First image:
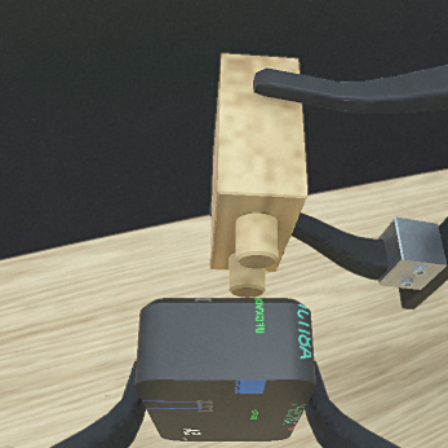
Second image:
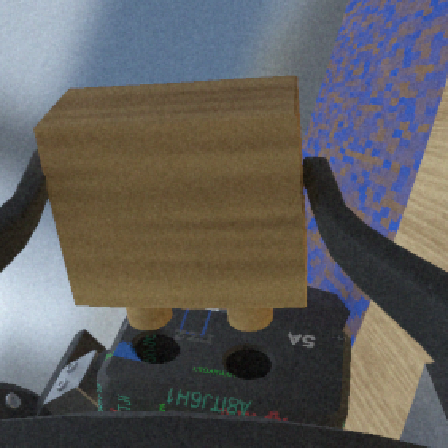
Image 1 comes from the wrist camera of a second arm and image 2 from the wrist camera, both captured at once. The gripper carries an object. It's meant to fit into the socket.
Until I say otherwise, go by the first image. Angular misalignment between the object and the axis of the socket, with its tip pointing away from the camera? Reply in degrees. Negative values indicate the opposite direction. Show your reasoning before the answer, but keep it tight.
Tip at (251, 278)
30 mm back along its center line: (251, 161)
If it were straight, that would be at (248, 172)
The difference has a component of 11.4 px closer to the camera
At about 2.6 px/mm, that's 11.4 / 2.6 = 4.4 mm
Its rear end leans asin(4.4 / 30) = 8° that way, so its tip points farther from the camera
Final answer: +8

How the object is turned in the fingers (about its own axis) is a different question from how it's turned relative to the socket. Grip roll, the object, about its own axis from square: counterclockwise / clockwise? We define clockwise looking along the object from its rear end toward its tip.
clockwise

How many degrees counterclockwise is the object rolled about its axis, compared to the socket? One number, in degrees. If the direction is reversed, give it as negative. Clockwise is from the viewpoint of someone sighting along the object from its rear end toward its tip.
+4

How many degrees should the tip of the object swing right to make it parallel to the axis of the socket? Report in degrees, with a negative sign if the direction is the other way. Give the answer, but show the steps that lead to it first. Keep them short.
Tip at (251, 278)
30 mm back along its center line: (251, 161)
If it were straight, that would be at (248, 172)
The difference has a component of 2.7 px right
At about 4.06 px/mm, that's 2.7 / 4.06 = 0.7 mm
Its rear end leans asin(0.7 / 30) = 1° that way, so its tip points left
Final answer: +1

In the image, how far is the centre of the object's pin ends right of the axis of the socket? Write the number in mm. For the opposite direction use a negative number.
+4.6
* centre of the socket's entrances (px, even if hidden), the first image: (230, 336)
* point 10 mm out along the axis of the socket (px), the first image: (230, 293)
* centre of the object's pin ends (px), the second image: (200, 319)
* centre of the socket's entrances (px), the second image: (202, 353)
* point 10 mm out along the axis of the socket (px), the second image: (204, 318)
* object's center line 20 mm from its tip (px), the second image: (187, 234)
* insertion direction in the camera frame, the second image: [-0.03, 0.95, 0.32]
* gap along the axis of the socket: 13.6 mm
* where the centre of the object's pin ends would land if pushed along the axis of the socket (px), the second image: (197, 368)
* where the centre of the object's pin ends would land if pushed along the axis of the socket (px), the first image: (253, 335)

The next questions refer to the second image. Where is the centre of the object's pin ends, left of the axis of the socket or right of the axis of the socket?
left
